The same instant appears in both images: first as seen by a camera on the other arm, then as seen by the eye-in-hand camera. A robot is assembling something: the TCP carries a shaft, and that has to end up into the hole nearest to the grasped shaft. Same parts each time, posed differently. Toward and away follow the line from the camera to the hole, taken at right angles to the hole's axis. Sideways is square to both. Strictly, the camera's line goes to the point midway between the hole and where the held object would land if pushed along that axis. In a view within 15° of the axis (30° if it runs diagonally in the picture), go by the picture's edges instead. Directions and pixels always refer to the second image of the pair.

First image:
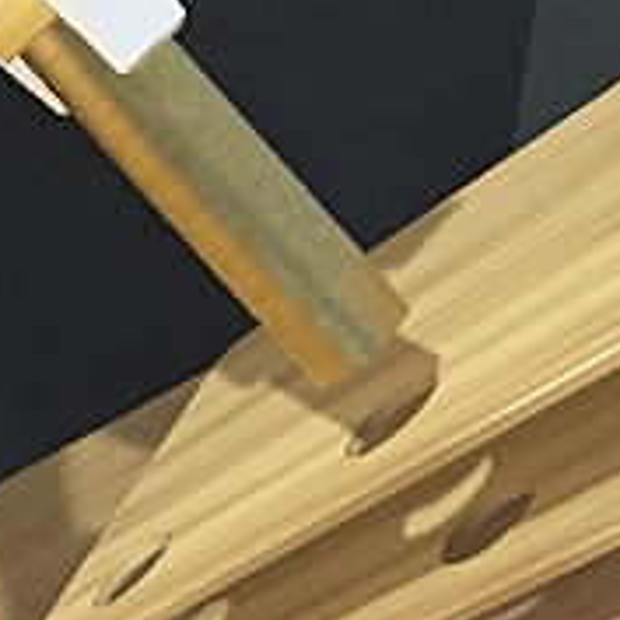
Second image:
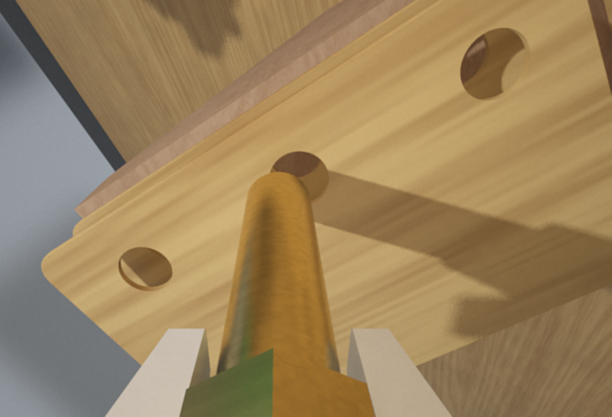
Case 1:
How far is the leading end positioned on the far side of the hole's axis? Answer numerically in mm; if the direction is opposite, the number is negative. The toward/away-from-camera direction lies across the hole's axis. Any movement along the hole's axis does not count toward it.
1
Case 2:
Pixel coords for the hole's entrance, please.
[298, 180]
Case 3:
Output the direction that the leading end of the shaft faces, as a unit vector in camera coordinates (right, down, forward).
[0.00, -0.44, 0.90]

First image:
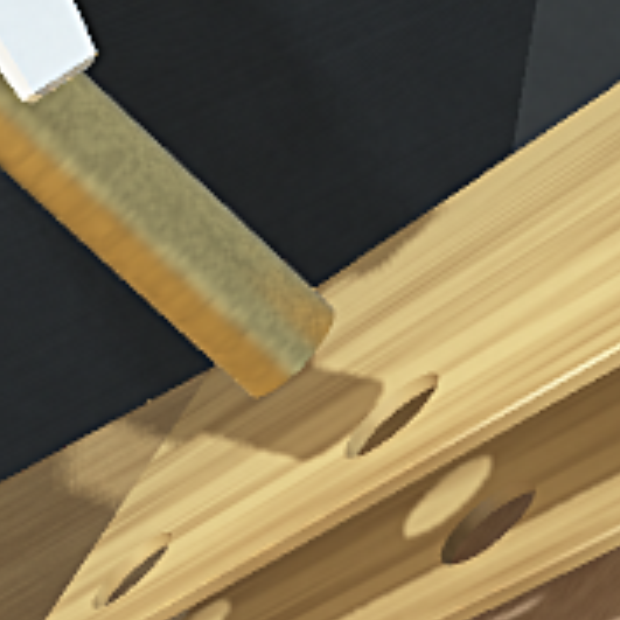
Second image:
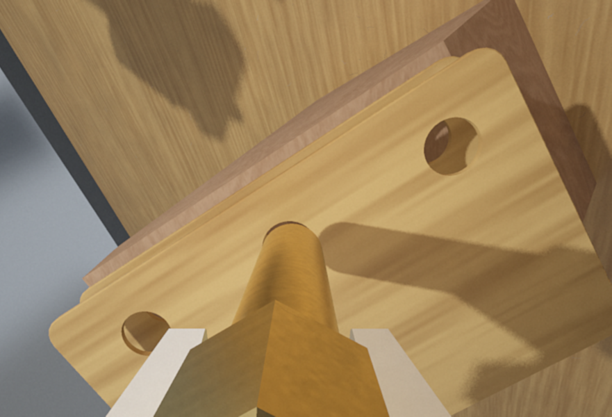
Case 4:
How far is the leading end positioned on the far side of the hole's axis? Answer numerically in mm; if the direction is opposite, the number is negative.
-4
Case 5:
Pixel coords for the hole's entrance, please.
[289, 246]
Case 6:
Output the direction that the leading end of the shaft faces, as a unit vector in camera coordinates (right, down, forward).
[0.06, -0.16, 0.99]

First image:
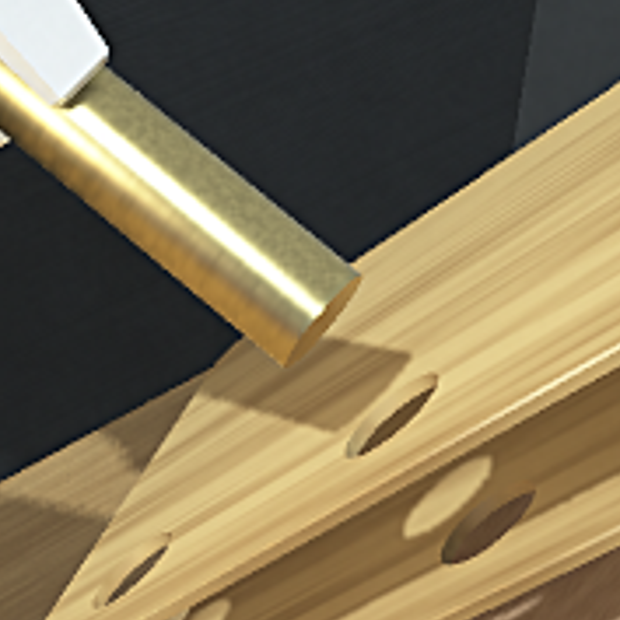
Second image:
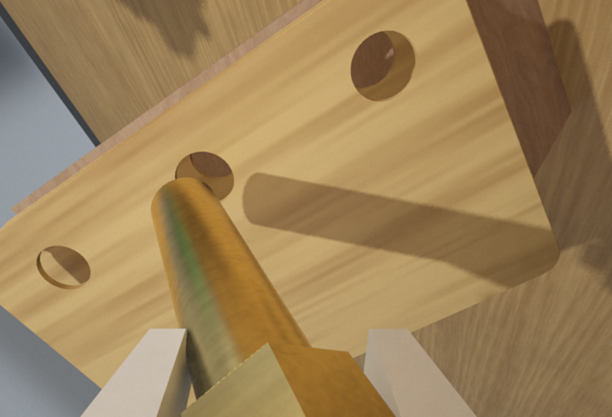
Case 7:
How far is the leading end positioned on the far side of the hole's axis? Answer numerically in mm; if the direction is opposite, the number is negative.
2
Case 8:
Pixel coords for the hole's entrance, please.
[204, 179]
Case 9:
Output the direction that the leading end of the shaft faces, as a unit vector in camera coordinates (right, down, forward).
[-0.37, -0.41, 0.83]

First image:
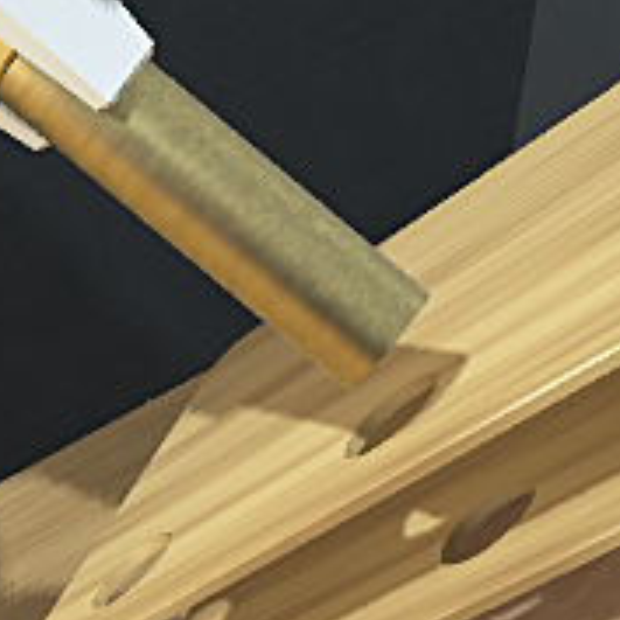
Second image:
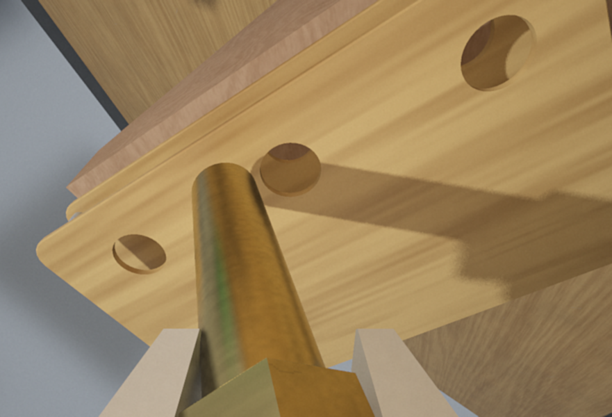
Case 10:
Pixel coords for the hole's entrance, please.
[290, 170]
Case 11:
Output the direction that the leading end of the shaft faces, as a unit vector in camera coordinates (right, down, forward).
[-0.21, -0.49, 0.85]

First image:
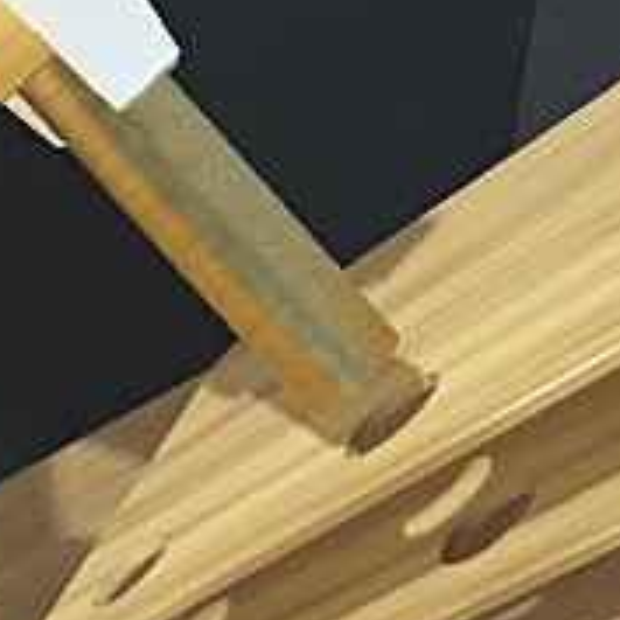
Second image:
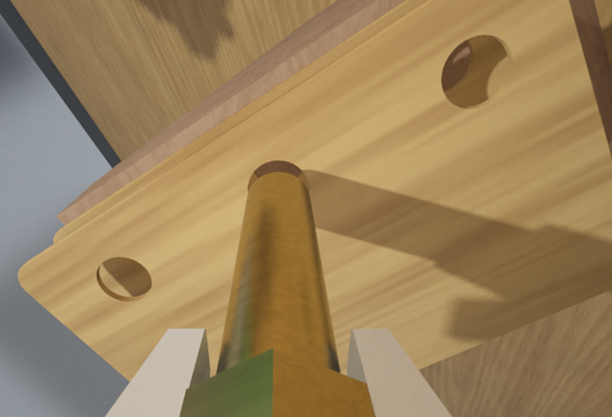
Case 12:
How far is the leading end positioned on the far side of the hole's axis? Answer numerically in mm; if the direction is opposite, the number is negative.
0
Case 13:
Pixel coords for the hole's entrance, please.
[278, 189]
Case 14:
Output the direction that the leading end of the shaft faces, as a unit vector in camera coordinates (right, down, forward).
[0.00, -0.44, 0.90]
